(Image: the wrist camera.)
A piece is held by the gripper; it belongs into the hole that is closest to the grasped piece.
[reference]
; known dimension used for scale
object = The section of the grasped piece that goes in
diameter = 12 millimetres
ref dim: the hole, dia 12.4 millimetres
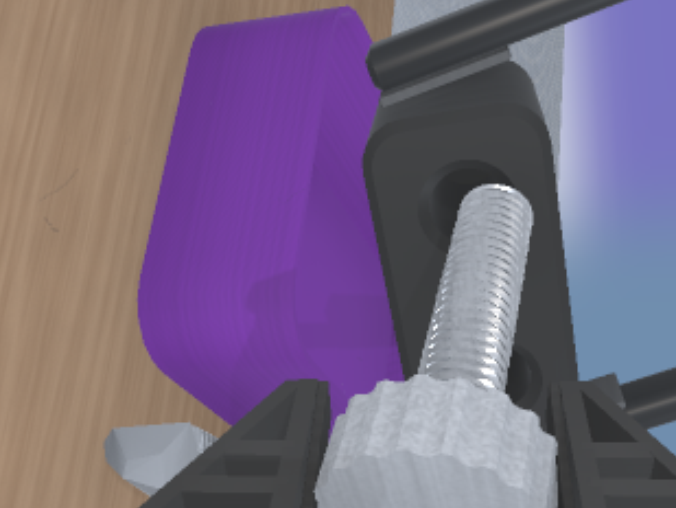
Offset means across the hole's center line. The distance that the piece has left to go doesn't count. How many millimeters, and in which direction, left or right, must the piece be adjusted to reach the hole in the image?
4 mm, left

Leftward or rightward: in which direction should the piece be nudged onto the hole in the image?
Leftward

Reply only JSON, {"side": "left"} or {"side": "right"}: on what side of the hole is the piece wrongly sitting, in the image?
{"side": "right"}

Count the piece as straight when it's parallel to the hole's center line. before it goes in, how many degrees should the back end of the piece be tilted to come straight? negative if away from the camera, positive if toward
+19°

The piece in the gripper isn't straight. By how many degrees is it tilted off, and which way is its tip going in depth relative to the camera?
19°, tip toward the camera

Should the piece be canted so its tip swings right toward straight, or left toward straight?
Left

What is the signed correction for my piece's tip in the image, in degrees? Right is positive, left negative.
-10°
